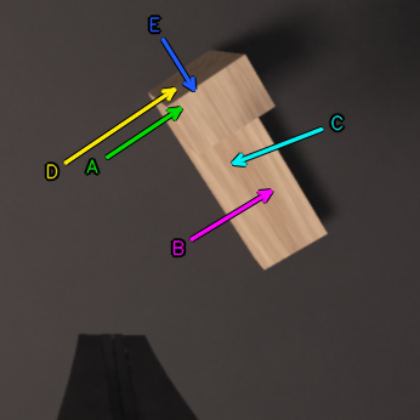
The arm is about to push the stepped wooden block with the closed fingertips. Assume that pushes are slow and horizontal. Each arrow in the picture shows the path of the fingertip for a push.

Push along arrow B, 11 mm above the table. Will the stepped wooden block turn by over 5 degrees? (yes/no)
yes
